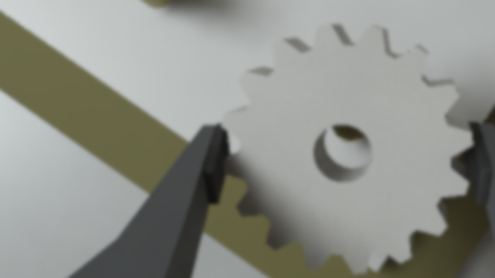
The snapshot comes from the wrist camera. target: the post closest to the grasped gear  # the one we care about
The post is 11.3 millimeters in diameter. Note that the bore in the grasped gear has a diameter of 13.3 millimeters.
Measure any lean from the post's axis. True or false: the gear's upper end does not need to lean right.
false
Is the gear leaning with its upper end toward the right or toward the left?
Its upper end is leaning toward the left.
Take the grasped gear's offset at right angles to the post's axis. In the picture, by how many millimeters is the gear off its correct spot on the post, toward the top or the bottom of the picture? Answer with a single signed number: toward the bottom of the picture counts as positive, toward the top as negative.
+6.1 mm
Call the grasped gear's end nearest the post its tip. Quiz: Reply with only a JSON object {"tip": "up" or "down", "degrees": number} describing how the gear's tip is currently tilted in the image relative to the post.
{"tip": "up", "degrees": 11}
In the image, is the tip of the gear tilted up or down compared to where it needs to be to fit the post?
up
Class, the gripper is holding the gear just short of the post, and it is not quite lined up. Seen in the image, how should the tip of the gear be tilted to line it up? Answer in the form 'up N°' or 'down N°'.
down 11°
